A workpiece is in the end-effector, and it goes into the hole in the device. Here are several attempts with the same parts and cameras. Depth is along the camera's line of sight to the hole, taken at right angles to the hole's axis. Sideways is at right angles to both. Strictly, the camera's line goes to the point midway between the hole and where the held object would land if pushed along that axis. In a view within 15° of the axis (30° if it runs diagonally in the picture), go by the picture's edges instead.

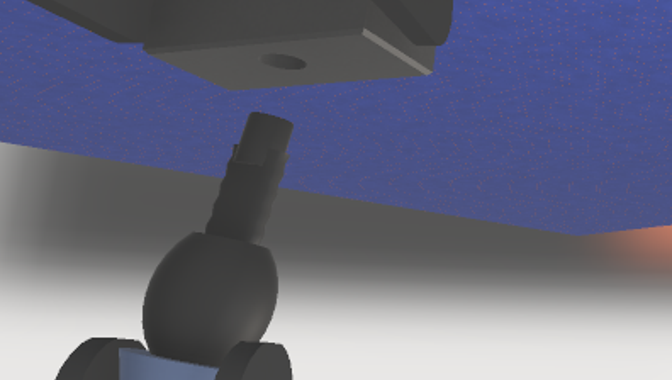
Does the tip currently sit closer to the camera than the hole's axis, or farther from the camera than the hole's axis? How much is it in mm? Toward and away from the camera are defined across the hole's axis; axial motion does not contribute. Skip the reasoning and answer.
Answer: 1.5 mm closer
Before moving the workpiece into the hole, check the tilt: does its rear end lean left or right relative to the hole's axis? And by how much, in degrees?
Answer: 8° left
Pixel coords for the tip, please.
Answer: [272, 119]
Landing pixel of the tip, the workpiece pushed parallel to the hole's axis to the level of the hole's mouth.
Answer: [282, 58]

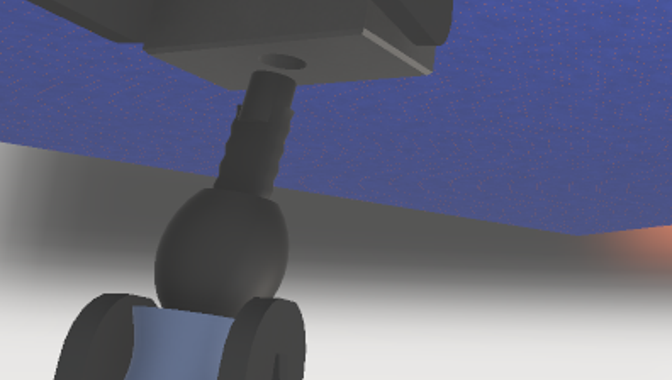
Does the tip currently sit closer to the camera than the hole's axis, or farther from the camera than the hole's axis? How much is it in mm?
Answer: 3.4 mm closer
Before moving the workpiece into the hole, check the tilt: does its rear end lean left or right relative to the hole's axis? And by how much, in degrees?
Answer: 6° left
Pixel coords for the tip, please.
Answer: [274, 78]
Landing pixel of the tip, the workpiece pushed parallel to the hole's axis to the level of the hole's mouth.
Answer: [278, 54]

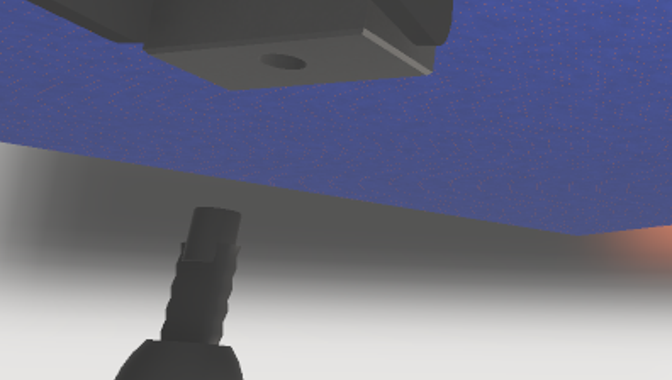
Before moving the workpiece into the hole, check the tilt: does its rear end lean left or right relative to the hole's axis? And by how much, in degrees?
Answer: 2° left
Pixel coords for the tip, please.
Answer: [218, 211]
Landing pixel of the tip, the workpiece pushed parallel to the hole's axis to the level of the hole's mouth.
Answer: [245, 58]

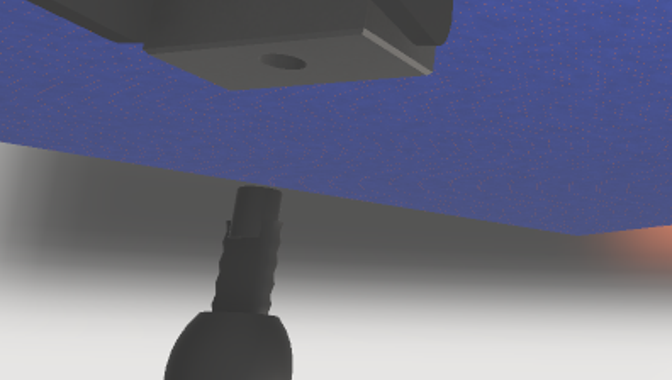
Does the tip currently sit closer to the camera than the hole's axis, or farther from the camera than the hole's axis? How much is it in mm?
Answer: 6.1 mm farther
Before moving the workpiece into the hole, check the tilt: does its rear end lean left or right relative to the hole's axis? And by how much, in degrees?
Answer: 0°
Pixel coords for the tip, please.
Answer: [260, 190]
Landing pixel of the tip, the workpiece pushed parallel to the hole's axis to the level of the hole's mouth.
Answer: [279, 72]

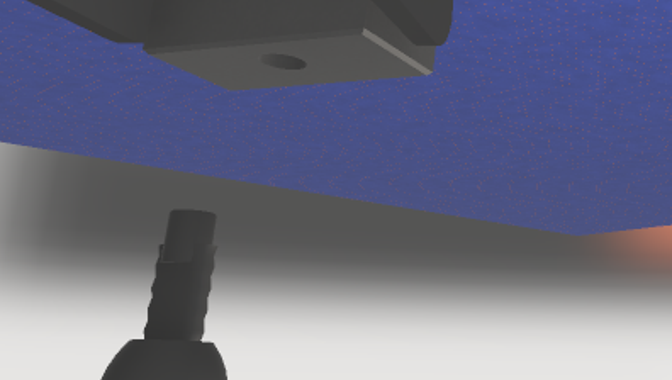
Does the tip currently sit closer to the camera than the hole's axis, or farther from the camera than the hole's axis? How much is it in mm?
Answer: 8.6 mm farther
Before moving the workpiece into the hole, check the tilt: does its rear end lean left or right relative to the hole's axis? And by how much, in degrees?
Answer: 1° right
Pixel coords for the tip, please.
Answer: [193, 213]
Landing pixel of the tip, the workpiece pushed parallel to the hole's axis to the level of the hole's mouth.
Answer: [220, 67]

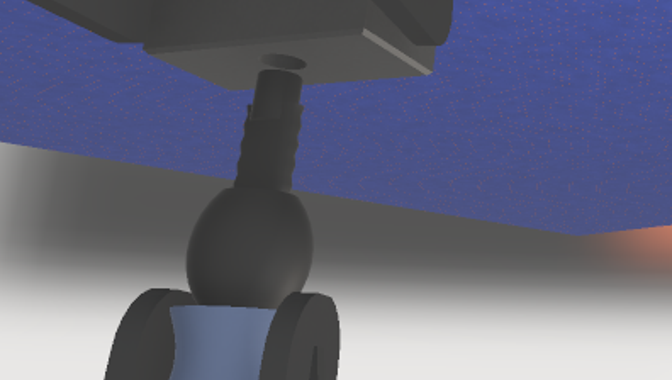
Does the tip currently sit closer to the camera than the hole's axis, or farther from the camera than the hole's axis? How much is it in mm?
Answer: 0.0 mm
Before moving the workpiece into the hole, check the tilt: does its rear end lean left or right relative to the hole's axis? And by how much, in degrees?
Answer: 0°
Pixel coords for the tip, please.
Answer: [280, 76]
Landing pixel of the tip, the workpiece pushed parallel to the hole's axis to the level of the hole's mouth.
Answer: [283, 61]

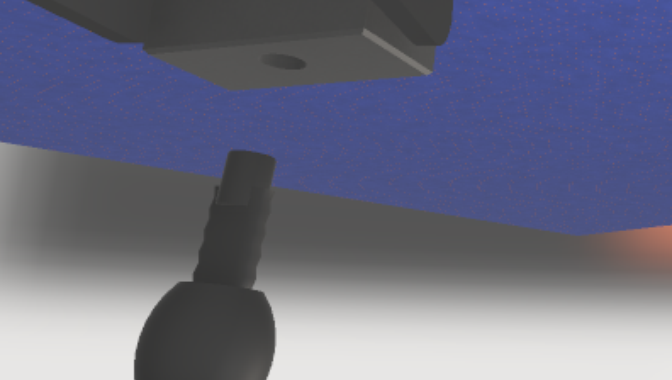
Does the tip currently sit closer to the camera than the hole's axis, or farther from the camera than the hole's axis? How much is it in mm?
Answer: 6.3 mm closer
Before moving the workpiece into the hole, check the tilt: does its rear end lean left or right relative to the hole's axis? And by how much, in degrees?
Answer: 3° left
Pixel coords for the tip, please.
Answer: [252, 155]
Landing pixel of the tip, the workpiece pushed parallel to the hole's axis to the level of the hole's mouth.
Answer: [271, 47]

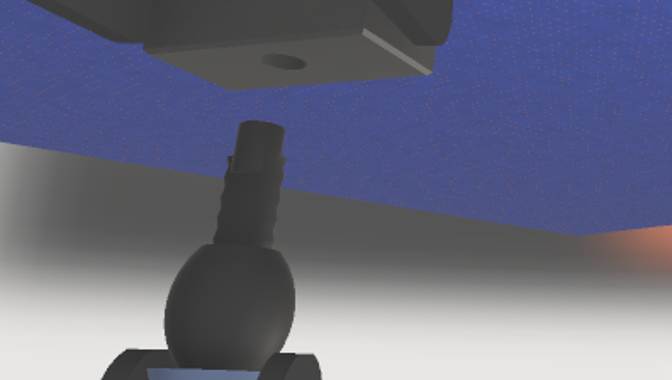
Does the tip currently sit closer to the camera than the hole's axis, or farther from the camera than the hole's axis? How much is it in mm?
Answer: 0.8 mm farther
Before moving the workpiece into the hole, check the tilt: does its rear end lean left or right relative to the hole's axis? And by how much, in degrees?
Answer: 0°
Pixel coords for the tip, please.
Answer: [262, 126]
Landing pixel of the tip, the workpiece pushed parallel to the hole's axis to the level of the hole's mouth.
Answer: [273, 61]
